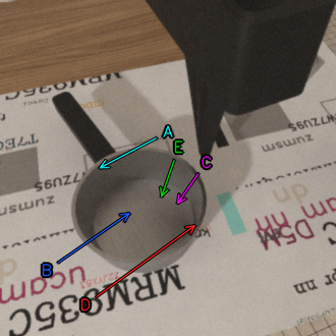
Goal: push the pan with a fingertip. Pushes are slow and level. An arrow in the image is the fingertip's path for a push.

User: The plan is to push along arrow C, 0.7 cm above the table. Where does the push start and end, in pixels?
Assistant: From (198, 173) to (177, 203)

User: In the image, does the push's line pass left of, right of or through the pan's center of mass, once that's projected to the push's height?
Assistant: Right of it

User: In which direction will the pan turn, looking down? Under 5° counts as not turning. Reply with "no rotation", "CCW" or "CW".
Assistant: CW
